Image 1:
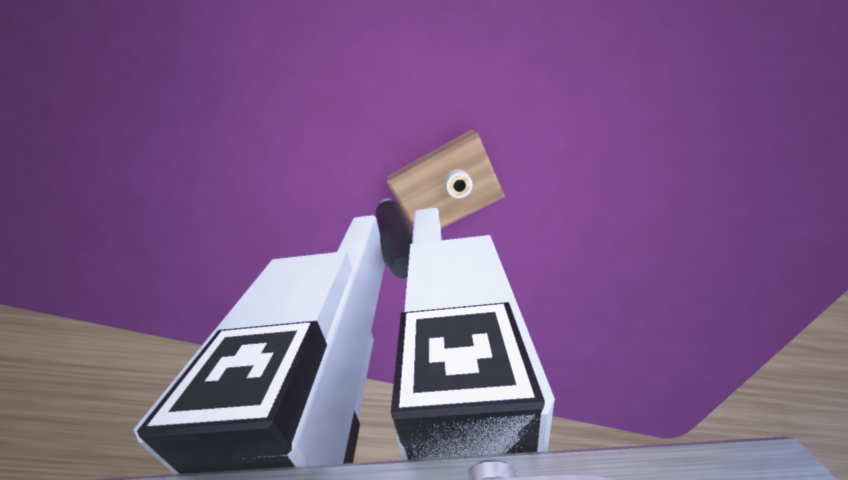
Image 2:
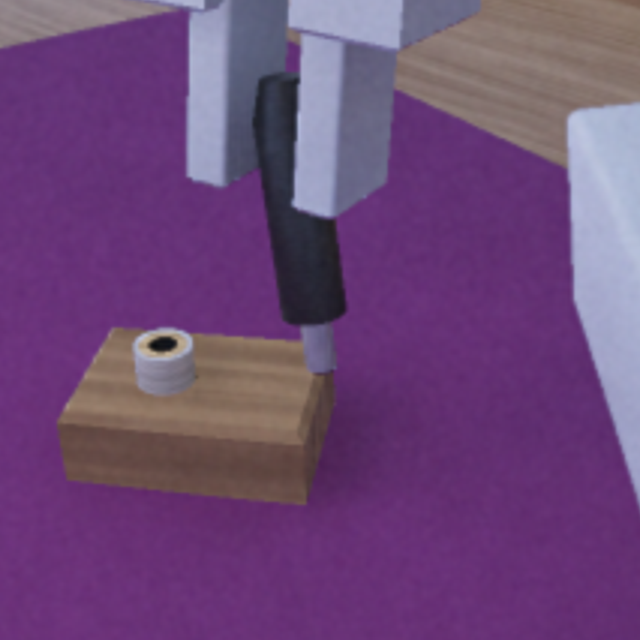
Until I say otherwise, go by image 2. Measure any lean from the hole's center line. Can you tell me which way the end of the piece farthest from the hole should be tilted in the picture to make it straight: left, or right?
Right
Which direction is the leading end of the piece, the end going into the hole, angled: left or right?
right
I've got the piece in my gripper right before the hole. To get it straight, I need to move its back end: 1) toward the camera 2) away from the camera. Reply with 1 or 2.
1
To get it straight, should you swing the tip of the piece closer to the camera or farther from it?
farther
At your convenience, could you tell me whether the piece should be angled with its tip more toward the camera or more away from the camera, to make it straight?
Away
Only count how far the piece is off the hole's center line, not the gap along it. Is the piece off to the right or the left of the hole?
It's off to the right.
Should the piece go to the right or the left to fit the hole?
It should go to the left.
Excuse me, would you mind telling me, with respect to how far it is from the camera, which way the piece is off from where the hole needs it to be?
Too near the camera
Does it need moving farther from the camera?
Yes.
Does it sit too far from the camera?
No.
